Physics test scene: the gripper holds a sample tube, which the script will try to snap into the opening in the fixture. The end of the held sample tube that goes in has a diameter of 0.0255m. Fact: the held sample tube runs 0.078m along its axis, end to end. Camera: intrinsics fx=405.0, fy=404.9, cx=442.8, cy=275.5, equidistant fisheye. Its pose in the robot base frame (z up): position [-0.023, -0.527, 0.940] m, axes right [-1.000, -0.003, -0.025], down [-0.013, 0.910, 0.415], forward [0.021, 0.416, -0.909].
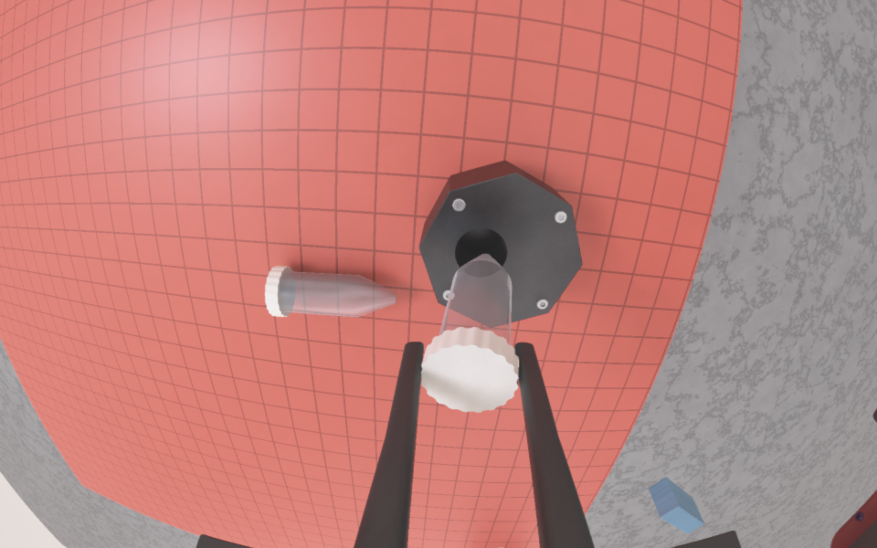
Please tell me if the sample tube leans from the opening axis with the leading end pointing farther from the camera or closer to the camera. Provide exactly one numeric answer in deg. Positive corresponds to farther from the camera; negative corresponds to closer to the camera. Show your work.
If it were straight, the sample tube would be seen about 23° from end-on
It's seen about 30° from end-on
Its rear end leans 30 - 23 = 7° farther from the camera, so its leading end points closer to the camera
Answer: -7
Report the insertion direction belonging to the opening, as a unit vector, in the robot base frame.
[0.00, 0.00, -1.00]
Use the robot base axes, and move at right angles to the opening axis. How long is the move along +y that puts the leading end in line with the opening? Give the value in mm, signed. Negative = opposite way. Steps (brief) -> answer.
Move right ≈ -1.5 mm, along [-0.98, -0.20, 0.00]
Move farther from the camera ≈ 0.0 mm, along [-0.20, 0.98, 0.00]
y: -1.5 × -0.2 + 0.0 × 0.98 = 0.3 mm
Answer: 0.3
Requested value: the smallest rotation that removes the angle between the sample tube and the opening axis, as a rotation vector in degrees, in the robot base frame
[8, -7, 0]
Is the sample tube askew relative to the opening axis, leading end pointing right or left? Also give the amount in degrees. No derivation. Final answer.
9° right
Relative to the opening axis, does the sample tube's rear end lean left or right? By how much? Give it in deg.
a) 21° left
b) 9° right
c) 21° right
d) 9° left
d
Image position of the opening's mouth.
(481, 253)
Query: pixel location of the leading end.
(485, 259)
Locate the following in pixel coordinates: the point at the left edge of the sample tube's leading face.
(478, 260)
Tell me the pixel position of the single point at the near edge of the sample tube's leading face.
(484, 253)
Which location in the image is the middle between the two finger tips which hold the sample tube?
(469, 347)
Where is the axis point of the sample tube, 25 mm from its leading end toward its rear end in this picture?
(481, 289)
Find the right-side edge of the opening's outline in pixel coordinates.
(507, 248)
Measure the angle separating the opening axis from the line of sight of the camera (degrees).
22
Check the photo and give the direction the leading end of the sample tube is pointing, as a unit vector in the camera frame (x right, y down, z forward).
[0.15, -0.53, 0.83]
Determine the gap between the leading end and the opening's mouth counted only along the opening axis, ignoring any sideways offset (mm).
9.0
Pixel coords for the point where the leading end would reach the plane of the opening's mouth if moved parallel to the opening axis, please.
(484, 252)
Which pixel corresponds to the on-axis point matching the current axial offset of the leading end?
(482, 260)
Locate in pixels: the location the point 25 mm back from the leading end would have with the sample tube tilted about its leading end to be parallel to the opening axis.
(489, 282)
